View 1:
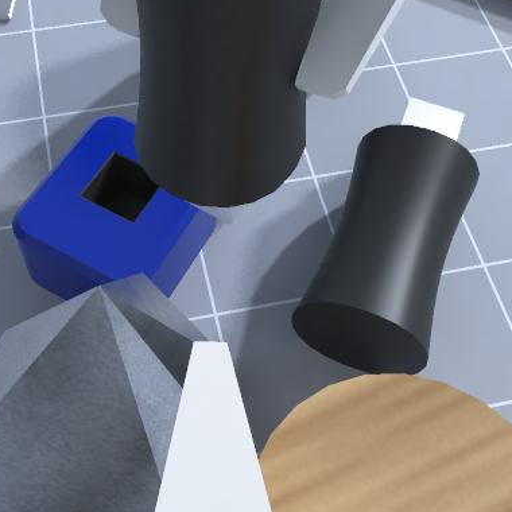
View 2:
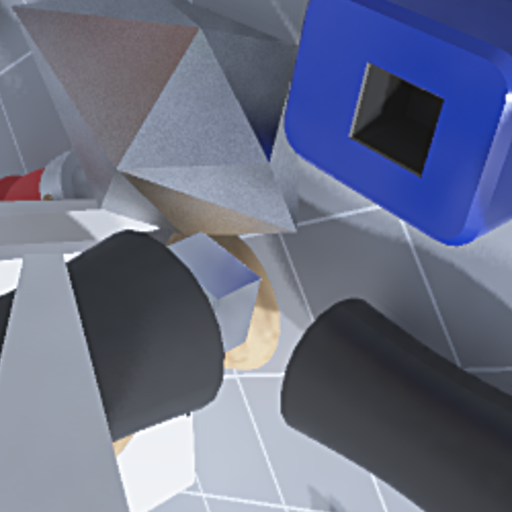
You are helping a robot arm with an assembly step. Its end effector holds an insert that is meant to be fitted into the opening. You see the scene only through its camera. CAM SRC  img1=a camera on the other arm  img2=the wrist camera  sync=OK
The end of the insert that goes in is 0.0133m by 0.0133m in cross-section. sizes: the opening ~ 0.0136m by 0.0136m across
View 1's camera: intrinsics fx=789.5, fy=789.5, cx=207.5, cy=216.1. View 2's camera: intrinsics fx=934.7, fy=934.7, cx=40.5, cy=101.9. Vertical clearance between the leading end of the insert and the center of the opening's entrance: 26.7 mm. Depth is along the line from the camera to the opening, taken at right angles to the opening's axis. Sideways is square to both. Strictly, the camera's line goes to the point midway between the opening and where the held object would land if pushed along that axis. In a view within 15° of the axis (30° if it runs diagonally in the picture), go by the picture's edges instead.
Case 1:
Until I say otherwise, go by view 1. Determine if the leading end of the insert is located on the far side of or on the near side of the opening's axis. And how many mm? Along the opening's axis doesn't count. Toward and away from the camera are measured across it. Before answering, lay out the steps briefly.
View 1: tip at x=217, y=184, opening at x=123, y=186
View 2: tip at x=225, y=285, opening at x=394, y=119
Let g be the gap along the axis, d the offset away from view 1's camera, and s the offset to the right in view 1
s ≈ 18.8 mm
In view 1 it looks -1.8 mm out along the axis: 0.57 g + 0.82 d - 0.08 s = -1.8
In view 2 it looks 34.1 mm out along the axis: 0.64 g - 0.76 d + 0.14 s = 34.1
Solving: g = 26.7 mm, d = -18.9 mm
Answer: 18.9 mm to the near side

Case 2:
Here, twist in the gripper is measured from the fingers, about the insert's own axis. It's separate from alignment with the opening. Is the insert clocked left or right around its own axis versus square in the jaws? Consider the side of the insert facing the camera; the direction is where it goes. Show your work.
Across its tip, its midline runs from x=188, y=169 to x=247, y=199
Square in the fingers, that would run from x=186, y=172 to x=249, y=196
So it's rolled about 7° left
Answer: Left

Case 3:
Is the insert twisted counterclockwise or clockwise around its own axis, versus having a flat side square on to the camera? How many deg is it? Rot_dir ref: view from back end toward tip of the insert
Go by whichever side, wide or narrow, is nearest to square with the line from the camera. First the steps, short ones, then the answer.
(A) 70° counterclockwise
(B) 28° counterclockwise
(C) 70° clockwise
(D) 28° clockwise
Across its tip, its midline runs from x=188, y=169 to x=247, y=199
Square to the camera, that would run from x=182, y=182 to x=251, y=186
So it's rolled about 28° clockwise
Answer: D

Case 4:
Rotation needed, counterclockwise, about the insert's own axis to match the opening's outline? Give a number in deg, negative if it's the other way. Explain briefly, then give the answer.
Across its tip, its midline runs from x=188, y=169 to x=247, y=199
Matched to the opening, that would run from x=187, y=169 to x=247, y=199
So it's rolled about 1° clockwise
Answer: 1

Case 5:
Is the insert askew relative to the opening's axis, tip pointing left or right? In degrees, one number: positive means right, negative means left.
-1

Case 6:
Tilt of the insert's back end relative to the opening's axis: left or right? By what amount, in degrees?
1° right
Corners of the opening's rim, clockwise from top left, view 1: x=114, y=152, x=165, y=177, x=132, y=221, x=80, y=195
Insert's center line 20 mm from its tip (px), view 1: x=221, y=113
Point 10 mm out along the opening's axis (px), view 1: x=119, y=159
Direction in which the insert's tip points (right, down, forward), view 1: [-0.03, 0.53, 0.85]
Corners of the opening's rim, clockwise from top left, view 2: x=368, y=64, x=442, y=99, x=419, y=175, x=350, y=136
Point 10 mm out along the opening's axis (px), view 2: x=353, y=135
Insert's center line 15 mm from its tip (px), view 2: x=155, y=318
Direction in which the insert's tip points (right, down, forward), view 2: [0.82, -0.24, 0.52]
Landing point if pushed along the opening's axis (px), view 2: x=334, y=234
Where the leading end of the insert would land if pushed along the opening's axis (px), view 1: x=214, y=256
